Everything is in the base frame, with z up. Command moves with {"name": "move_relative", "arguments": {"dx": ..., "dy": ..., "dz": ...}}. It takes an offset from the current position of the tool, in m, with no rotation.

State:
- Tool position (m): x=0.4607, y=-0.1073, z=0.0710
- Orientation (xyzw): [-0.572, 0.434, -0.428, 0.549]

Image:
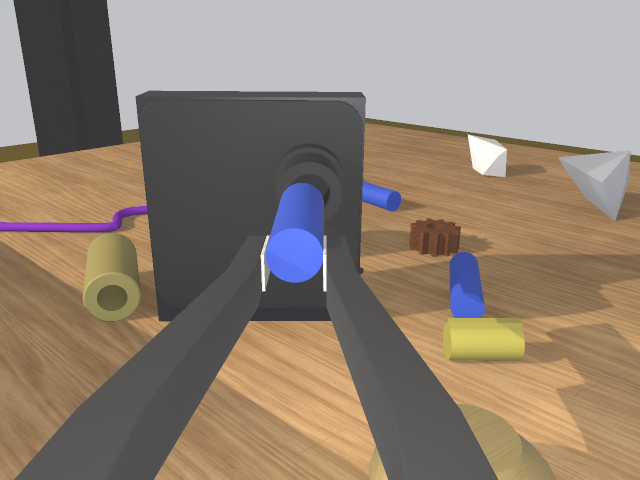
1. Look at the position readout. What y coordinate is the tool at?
-0.1073
